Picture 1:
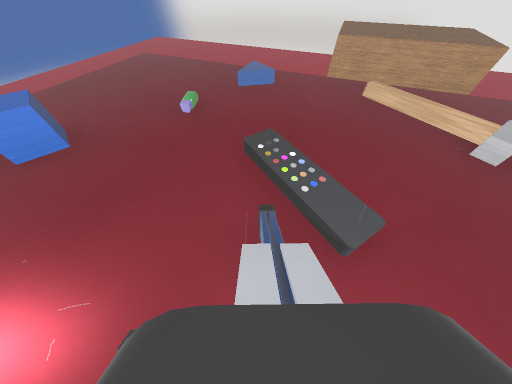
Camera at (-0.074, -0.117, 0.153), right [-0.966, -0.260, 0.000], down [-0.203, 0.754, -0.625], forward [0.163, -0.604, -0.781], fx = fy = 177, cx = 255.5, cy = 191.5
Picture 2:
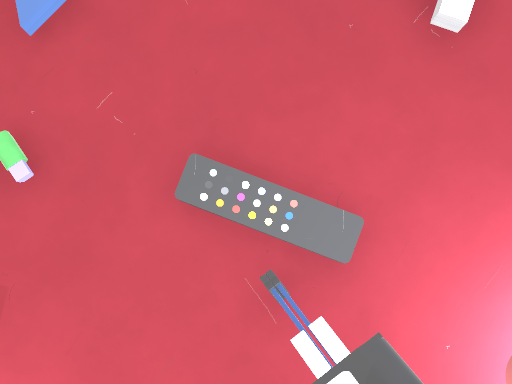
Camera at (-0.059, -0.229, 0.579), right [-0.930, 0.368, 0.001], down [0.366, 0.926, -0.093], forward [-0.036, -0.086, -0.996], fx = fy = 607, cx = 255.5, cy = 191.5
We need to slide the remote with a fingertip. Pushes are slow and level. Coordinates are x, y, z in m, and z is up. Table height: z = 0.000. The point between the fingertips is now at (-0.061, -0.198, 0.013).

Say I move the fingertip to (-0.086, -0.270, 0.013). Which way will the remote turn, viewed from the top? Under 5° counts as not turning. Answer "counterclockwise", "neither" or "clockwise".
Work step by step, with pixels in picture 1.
The push goes from (265, 218) to (301, 169).
In picture 1, it goes mostly up.
The center of mass is at (298, 177).
The push's line passes through the center of mass.
Pushing up, through the center of mass, slides it with almost no turn.
Answer: neither
